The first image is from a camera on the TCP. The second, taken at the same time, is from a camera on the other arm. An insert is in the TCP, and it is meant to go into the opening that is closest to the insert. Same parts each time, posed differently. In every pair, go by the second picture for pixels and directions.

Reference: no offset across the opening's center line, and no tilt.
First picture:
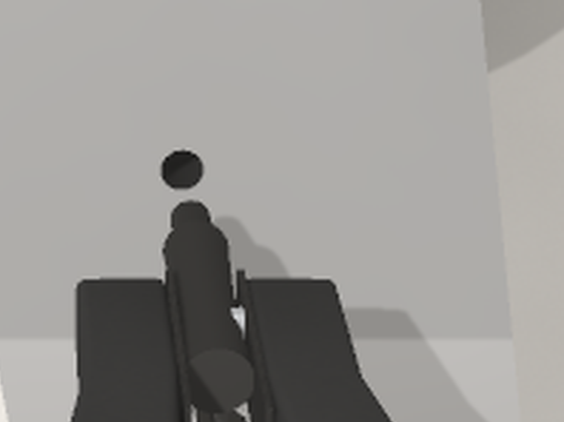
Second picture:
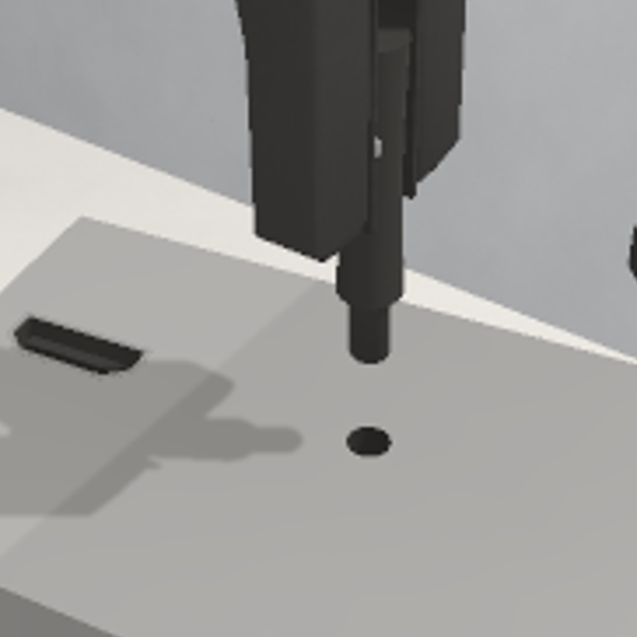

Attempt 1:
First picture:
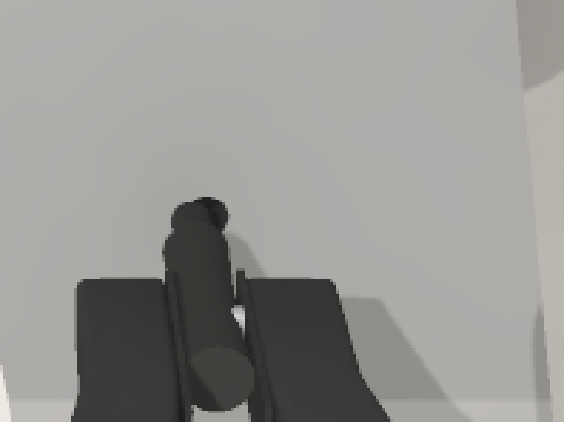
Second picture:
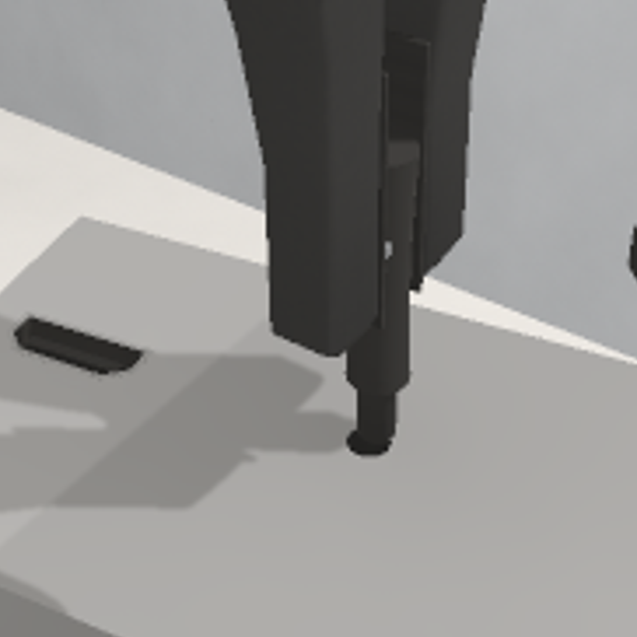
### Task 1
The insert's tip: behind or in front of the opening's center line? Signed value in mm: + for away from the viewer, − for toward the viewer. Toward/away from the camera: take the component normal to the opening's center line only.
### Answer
1.3

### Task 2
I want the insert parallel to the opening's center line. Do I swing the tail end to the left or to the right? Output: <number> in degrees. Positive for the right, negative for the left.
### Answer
-1

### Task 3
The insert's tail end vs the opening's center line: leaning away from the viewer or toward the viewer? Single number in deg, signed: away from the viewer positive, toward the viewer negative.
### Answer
0

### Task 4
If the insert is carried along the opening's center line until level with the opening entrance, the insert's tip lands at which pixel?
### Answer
[376, 432]

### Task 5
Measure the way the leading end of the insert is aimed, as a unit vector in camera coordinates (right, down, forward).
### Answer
[0.06, 0.83, 0.56]

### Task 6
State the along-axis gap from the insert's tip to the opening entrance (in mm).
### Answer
0.2

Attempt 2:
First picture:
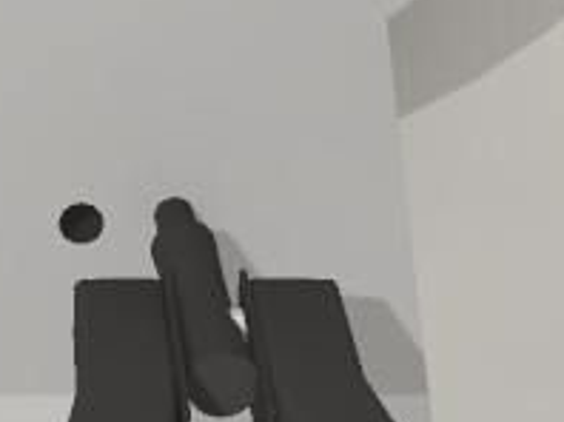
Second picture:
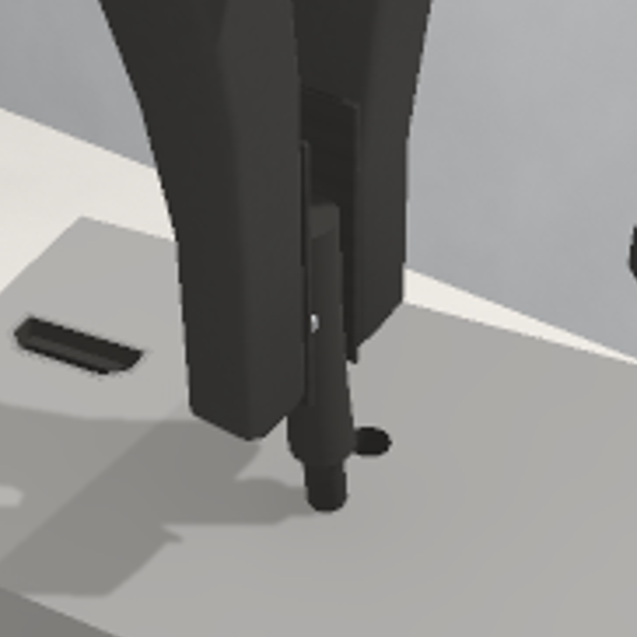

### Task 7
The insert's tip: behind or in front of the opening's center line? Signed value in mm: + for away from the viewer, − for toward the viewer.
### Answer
-7.5

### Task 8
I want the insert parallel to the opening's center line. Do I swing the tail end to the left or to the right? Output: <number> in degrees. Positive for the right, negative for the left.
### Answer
3

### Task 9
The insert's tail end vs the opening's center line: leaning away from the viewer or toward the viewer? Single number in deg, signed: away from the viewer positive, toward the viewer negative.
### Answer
-2

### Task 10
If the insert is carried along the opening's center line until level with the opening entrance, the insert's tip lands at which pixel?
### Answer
[327, 500]

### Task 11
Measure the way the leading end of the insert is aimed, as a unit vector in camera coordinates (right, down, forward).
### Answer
[0.13, 0.81, 0.58]

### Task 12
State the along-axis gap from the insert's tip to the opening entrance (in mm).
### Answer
0.3

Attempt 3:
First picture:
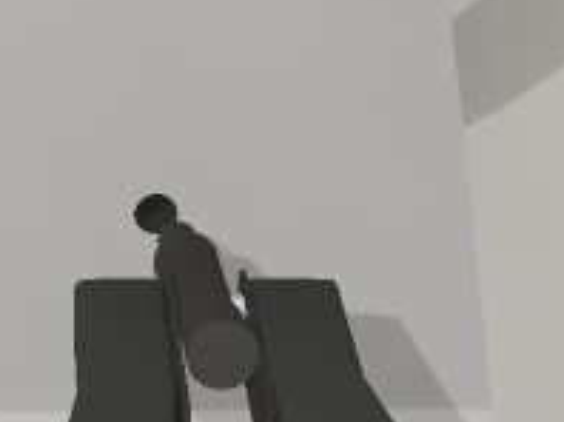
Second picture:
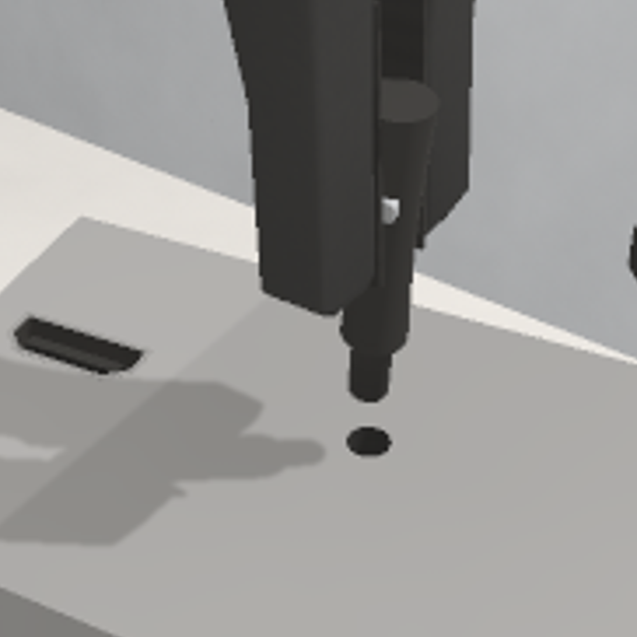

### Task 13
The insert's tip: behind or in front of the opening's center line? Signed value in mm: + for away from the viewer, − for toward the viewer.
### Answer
-1.5

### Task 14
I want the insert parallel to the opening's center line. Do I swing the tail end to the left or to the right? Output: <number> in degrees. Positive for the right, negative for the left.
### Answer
-4

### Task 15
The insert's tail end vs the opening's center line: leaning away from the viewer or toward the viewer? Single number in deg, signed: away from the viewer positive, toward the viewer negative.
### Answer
-5

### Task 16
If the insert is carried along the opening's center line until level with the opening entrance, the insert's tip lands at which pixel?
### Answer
[367, 453]

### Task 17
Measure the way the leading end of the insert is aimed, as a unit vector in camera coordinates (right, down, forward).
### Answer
[0.01, 0.78, 0.63]

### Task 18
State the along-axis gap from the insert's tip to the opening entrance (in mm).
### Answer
7.7

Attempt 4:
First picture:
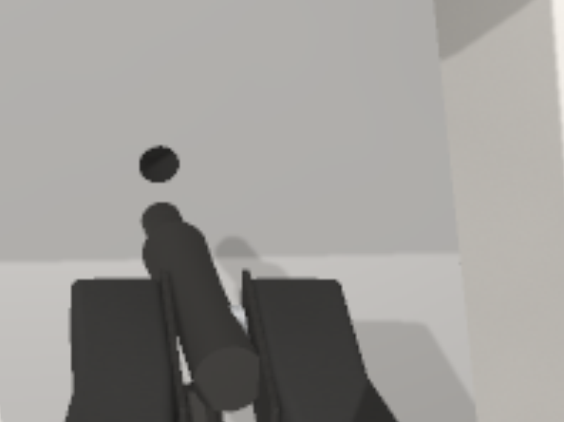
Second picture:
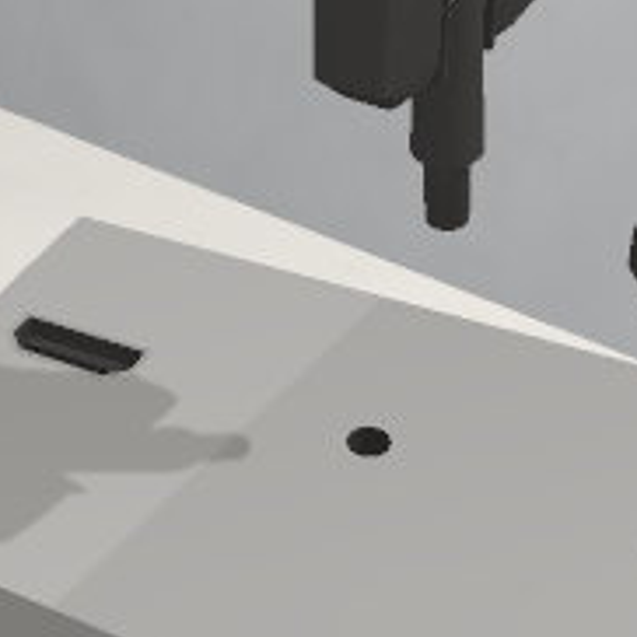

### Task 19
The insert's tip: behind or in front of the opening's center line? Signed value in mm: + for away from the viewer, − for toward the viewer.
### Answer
-0.6

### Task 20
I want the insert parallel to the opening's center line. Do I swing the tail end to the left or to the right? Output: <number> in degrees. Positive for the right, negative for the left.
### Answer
2

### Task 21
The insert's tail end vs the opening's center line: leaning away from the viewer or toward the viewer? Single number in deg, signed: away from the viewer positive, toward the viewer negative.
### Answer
-4

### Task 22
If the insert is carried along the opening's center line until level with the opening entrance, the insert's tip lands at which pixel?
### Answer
[436, 450]

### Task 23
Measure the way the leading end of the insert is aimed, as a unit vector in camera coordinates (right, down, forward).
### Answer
[0.11, 0.79, 0.60]

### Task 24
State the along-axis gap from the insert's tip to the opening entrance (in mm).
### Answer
25.6
